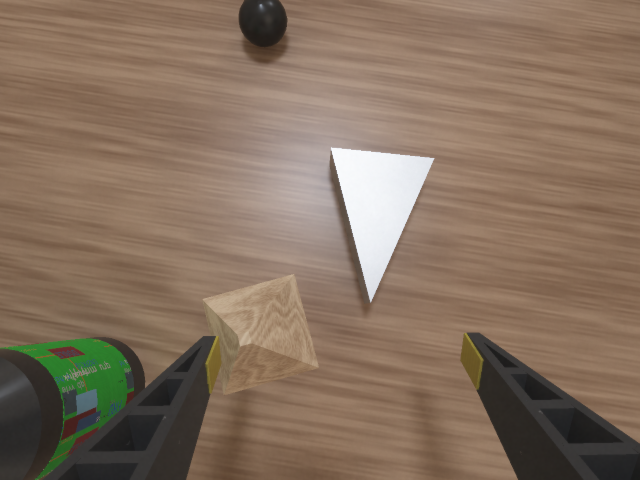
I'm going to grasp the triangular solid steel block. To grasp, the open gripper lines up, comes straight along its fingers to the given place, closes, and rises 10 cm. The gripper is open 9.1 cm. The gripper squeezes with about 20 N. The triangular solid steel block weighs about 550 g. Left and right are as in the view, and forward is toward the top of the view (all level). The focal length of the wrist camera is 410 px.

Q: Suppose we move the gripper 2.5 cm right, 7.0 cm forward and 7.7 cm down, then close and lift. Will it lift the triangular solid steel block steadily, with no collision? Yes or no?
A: Yes
